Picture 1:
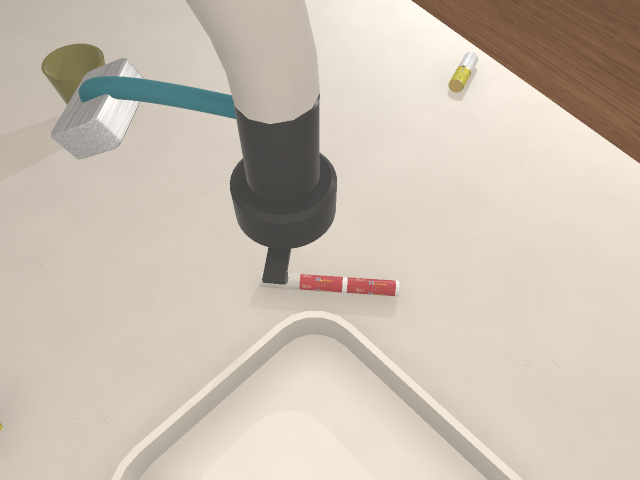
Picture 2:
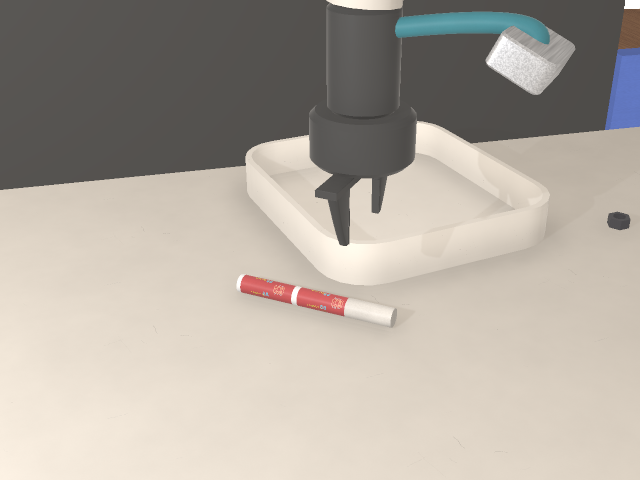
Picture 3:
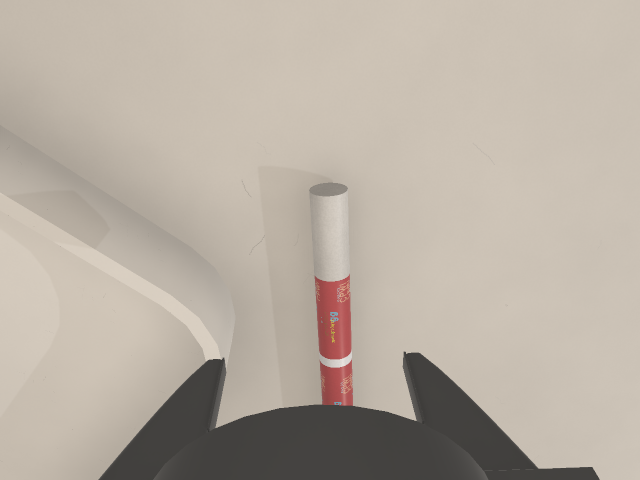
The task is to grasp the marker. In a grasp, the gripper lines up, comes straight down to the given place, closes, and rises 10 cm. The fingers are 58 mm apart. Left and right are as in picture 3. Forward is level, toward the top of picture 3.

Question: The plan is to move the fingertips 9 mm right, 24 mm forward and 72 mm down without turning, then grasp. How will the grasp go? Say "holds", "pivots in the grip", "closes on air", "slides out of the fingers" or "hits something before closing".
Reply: holds

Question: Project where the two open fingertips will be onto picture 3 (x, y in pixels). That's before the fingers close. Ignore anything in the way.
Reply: (265, 210) and (400, 206)
